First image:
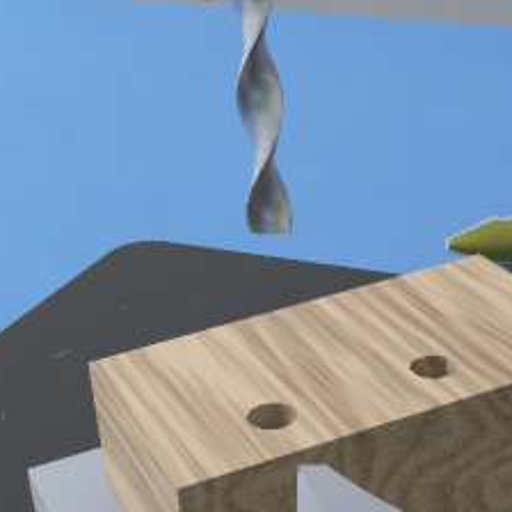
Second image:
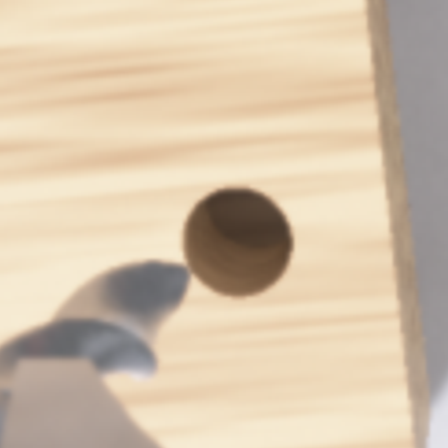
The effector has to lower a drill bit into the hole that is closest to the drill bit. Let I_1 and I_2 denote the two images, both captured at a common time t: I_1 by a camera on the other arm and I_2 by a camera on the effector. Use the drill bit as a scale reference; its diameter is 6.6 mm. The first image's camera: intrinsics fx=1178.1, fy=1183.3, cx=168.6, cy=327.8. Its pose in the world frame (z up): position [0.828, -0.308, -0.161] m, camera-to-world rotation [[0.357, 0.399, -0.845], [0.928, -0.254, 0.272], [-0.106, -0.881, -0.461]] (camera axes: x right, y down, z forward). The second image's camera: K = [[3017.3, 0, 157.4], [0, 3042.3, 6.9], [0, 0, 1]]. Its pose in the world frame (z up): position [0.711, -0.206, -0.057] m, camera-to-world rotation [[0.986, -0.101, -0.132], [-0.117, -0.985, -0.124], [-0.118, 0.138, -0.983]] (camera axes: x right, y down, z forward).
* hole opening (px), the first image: (272, 416)
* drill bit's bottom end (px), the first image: (270, 231)
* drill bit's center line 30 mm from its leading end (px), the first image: (252, 15)
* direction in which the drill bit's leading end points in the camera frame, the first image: [0.11, 0.93, 0.34]
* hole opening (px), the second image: (237, 242)
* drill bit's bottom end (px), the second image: (149, 304)
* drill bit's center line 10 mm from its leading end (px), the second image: (105, 340)
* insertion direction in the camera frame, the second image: [0.12, -0.14, 0.98]
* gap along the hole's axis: 28.9 mm
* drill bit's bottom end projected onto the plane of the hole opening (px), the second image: (201, 203)
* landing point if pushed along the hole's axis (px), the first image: (282, 404)
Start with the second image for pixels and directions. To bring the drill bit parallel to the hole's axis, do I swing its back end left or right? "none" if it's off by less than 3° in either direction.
right
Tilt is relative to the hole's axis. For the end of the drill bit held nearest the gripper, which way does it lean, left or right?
left
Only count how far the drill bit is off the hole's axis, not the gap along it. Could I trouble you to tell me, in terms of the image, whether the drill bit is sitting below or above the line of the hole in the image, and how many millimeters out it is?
Above, 2.6 mm
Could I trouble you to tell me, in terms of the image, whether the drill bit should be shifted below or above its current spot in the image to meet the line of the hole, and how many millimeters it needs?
Below, 2.6 mm
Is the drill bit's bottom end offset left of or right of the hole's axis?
left
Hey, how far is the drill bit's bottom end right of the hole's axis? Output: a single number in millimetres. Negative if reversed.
-2.5
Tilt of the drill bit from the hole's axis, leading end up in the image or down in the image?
down
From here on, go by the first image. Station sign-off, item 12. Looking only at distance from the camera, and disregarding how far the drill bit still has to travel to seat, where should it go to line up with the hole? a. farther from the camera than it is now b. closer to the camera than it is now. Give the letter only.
b
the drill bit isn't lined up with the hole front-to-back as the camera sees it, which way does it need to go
forward, toward the camera
